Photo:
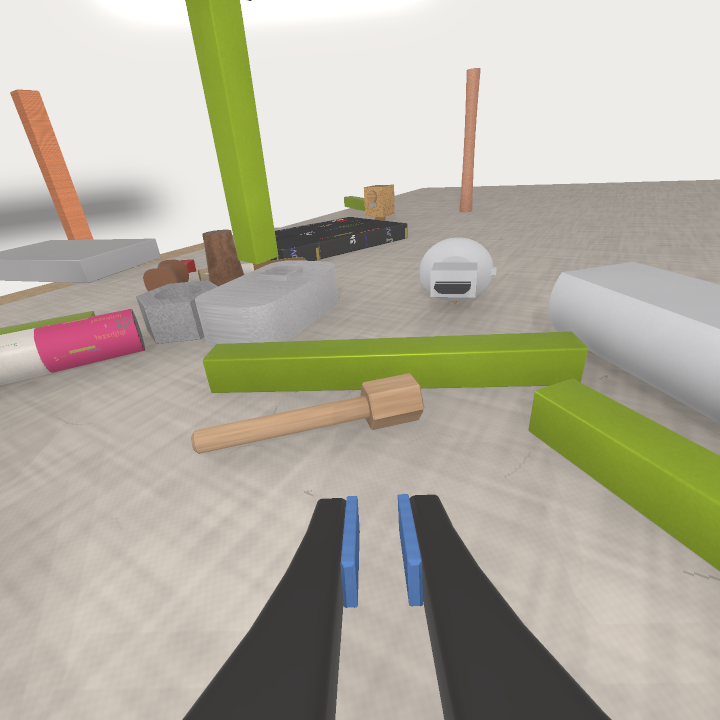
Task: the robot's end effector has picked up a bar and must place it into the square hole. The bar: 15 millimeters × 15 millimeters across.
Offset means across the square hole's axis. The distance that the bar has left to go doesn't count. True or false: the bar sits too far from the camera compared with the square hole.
False
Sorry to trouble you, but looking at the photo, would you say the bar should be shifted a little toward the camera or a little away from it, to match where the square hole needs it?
away
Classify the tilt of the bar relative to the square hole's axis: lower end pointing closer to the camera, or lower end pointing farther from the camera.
farther
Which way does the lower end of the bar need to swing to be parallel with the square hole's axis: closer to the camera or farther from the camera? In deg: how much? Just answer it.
5 degrees closer
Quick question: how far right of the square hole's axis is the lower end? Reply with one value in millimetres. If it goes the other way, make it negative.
-10.4
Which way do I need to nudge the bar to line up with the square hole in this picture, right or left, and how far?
Right, 10.4 mm
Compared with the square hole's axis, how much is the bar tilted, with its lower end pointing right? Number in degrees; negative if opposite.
0
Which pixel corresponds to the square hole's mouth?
[280, 270]
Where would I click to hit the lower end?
[258, 258]
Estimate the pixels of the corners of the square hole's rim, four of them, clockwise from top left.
[260, 273], [277, 266], [300, 267], [284, 275]
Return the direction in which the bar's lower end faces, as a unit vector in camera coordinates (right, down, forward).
[0.05, 0.84, 0.54]
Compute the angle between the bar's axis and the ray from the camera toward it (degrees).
74
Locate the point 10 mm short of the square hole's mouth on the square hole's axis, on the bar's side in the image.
[277, 251]
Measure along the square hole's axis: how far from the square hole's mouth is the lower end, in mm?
9.8 mm
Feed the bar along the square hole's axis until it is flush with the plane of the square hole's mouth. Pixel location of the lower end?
[261, 276]
